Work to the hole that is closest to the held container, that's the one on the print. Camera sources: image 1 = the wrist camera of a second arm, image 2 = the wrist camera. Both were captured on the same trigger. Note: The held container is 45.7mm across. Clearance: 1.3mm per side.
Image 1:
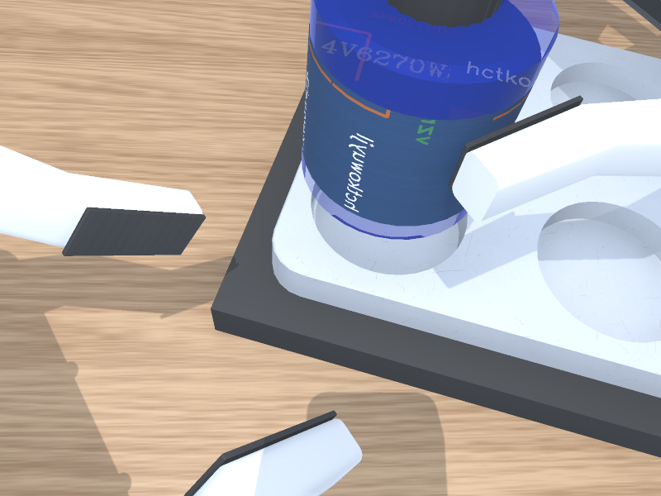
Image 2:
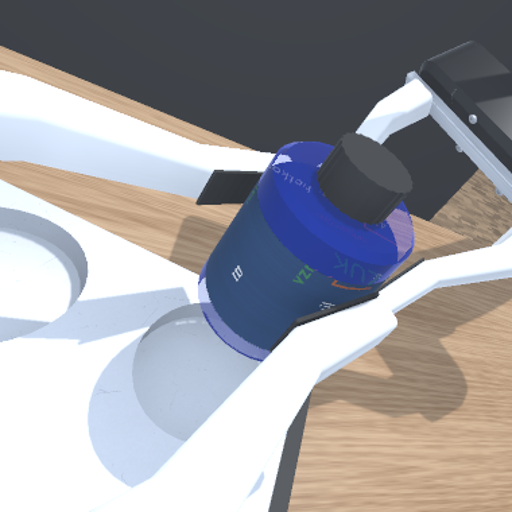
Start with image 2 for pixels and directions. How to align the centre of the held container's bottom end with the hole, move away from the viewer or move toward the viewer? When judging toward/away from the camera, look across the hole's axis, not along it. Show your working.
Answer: Image 2: lower end at (267, 300), hole at (214, 365)
Image 1: lower end at (390, 168), hole at (389, 205)
Let g be the gap along the axis, d the offset away from image 2's camera, and s the offset to the right in image 2
s ≈ 0.3 mm
In image 2 it looks 23.4 mm out along the axis: 0.56 g + 0.83 d = 23.4
In image 1 it looks 9.1 mm out along the axis: 0.61 g - 0.77 d + 0.18 s = 9.1
Solving: g = 27.2 mm, d = 9.8 mm
Final answer: toward
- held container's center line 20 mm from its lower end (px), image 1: (405, 111)
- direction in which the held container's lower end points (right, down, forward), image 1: [-0.10, 0.52, 0.85]
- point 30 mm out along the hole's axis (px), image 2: (254, 314)
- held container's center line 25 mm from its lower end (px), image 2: (305, 252)
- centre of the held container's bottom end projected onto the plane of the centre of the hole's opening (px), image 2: (232, 344)
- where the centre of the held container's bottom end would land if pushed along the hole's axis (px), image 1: (374, 227)
